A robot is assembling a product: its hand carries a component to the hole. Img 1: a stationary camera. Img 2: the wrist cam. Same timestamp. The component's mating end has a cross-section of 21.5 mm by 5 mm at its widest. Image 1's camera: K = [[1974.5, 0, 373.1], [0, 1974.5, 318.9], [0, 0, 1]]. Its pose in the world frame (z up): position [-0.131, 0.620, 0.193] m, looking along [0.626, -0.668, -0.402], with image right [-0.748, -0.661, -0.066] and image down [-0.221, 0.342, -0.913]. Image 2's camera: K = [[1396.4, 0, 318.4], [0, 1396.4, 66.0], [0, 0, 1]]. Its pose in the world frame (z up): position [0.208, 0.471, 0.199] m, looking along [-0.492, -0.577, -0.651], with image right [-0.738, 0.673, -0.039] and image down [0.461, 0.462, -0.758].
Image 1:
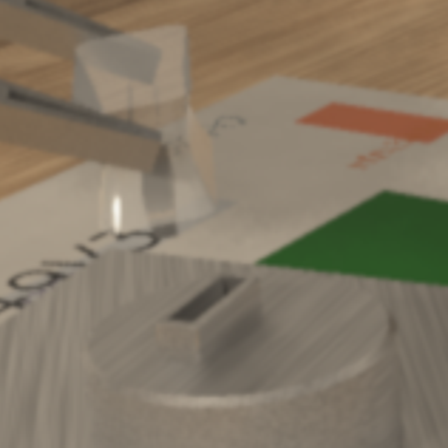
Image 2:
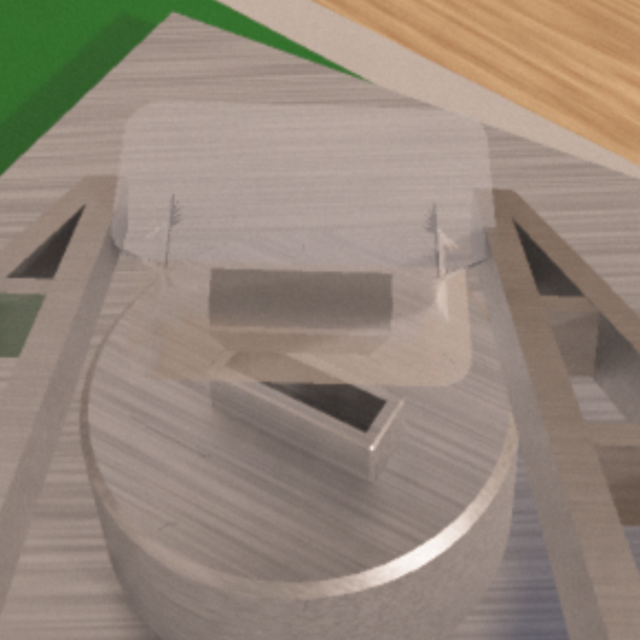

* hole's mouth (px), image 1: (207, 298)
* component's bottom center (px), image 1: (166, 218)
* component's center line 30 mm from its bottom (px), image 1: (132, 74)
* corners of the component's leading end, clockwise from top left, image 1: (155, 202), (175, 198), (177, 235), (156, 239)
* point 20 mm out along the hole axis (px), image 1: (197, 202)
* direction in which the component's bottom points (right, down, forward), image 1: [0.16, 0.87, 0.47]
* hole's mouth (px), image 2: (304, 383)
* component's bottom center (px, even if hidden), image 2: (298, 339)
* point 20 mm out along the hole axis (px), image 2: (297, 286)
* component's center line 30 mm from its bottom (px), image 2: (305, 187)
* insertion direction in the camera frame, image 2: [0.04, 0.76, 0.65]
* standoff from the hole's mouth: 17 mm
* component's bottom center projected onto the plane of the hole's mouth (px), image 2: (305, 422)
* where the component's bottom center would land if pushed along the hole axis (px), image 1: (175, 301)

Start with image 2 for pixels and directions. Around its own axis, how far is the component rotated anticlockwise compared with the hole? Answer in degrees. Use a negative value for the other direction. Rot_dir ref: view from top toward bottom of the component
+30

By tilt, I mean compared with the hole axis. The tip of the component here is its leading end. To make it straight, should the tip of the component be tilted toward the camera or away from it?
The tip should be tilted 6° toward the camera.

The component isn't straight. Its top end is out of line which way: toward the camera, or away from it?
toward

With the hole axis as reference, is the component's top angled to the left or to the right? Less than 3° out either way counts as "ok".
right

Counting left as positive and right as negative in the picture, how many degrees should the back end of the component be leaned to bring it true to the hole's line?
4°

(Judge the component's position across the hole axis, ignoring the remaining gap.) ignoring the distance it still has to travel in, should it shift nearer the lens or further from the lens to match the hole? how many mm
further from the lens, 6 mm

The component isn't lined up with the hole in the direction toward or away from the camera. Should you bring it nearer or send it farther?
Farther
